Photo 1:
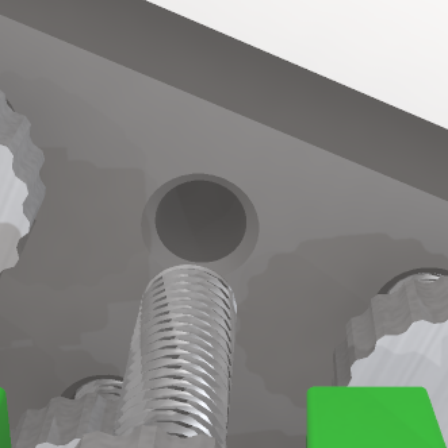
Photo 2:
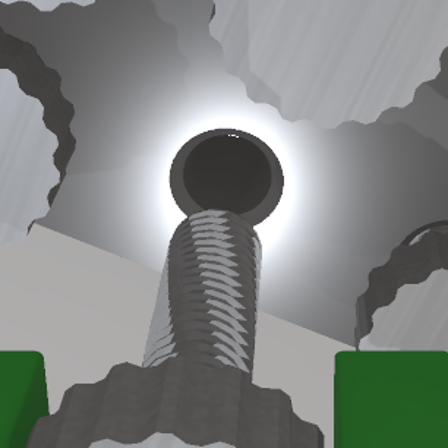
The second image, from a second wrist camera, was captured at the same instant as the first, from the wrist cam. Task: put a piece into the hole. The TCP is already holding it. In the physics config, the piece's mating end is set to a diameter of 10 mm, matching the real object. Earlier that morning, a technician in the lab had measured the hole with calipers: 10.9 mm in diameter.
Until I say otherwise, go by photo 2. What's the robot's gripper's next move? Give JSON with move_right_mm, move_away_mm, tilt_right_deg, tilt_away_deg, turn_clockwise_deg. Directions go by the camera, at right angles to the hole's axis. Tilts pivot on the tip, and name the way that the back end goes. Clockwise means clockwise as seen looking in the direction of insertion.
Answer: {"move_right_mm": 0.0, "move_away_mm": 0.3, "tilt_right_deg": 0, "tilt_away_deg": 0, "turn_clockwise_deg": 0}
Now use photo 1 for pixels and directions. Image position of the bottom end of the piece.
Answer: x=189, y=303
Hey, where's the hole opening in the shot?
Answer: x=200, y=227
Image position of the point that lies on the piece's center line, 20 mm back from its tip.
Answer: x=172, y=417
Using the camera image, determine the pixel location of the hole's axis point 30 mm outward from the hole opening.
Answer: x=179, y=369
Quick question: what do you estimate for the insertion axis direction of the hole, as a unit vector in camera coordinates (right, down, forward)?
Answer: [0.01, -0.36, 0.93]
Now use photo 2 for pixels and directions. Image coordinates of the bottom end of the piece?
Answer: x=215, y=248
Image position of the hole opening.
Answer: x=226, y=181
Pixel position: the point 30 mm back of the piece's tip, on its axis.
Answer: x=189, y=426
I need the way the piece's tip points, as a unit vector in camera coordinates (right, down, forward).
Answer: [0.01, -0.36, 0.93]
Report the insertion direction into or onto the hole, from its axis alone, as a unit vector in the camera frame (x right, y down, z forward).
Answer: [0.01, -0.36, 0.93]
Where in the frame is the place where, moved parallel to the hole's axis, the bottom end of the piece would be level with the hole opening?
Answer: x=226, y=179
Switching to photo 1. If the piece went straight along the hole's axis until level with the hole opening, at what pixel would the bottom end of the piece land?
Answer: x=199, y=229
